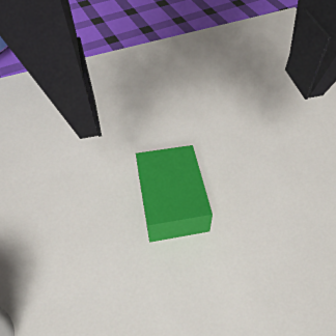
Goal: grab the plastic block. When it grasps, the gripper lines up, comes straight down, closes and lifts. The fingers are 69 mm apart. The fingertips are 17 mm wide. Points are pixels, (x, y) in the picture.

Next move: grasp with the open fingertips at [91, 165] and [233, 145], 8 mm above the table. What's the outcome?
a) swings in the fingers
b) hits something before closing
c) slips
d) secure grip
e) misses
d
